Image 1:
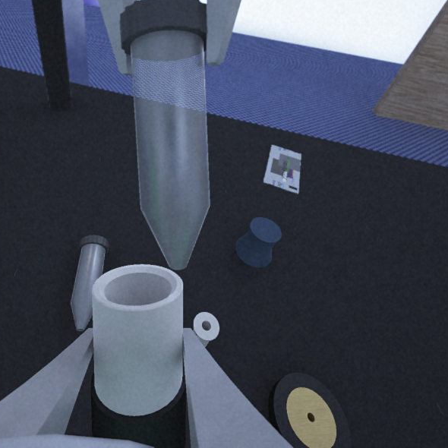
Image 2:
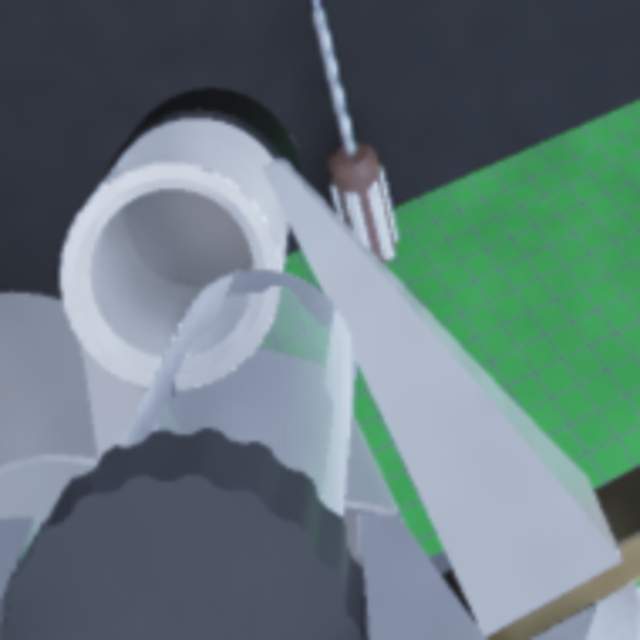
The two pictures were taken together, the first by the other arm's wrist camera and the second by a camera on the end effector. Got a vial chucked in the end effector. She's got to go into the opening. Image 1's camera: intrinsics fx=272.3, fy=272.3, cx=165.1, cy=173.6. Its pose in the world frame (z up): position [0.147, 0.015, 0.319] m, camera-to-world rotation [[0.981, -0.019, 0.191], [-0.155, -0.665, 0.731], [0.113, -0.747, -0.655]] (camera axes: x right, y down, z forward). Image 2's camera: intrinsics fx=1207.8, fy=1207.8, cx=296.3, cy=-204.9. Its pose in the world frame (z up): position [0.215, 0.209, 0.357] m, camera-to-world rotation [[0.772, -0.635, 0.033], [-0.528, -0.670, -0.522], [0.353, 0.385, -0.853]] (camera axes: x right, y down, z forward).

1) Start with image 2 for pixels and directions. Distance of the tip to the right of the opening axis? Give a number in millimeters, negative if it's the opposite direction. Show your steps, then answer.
Tip at (279, 306), opening at (170, 276)
Gap along the axis ≈ 11.2 mm
Pushed straight in, it lands at (281, 282)
Its miss has a component of 109.4 px to the right
Scale that way ≈ 6.24 px/mm
Offset = 109.4 / 6.24 = 17.5 mm
Final answer: 17.5
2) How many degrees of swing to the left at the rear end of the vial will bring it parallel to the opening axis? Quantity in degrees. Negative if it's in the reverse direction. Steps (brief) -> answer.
Tip at (279, 306)
50 mm back along its center line: (235, 463)
If it were straight, that would be at (261, 461)
The difference has a component of 24.8 px to the left
At about 9.15 px/mm, that's 24.8 / 9.15 = 2.7 mm
Its rear end leans asin(2.7 / 50) = 3° that way, so its tip points to the right
Final answer: -3
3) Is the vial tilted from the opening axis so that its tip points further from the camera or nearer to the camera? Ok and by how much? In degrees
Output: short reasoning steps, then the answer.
Tip at (279, 306)
50 mm back along its center line: (235, 463)
If it were straight, that would be at (261, 461)
The difference has a component of 9.7 px further from the camera
At about 9.45 px/mm, that's 9.7 / 9.45 = 1.0 mm
Its rear end leans asin(1.0 / 50) = 1° that way, so its tip points nearer to the camera
Final answer: 1° nearer
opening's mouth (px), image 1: (138, 283)
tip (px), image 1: (178, 266)
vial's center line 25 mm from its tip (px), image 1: (174, 197)
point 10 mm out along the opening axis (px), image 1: (138, 259)
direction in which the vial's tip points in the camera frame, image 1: [0.05, 1.00, 0.08]
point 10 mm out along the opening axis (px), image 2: (162, 297)
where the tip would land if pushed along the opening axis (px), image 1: (178, 295)
